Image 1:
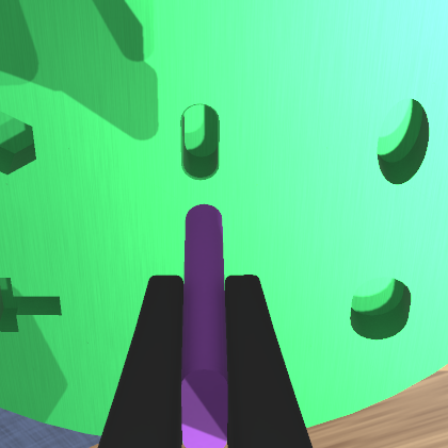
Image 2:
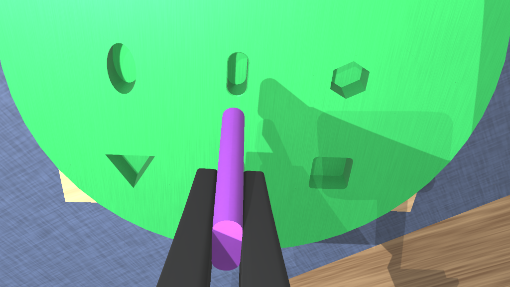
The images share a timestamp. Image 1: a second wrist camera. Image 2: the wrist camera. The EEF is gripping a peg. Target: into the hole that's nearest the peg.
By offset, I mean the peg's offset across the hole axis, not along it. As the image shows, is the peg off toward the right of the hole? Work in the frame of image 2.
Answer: No
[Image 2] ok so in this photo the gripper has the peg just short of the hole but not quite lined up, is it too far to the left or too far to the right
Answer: too far to the left
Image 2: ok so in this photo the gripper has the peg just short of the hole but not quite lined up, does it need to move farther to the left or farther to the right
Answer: farther to the right
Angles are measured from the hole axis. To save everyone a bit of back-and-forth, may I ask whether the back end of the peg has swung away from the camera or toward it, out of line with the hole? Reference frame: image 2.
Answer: Away
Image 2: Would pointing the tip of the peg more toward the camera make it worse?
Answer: Yes
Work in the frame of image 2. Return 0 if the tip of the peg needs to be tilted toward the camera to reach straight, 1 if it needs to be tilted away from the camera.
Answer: 1
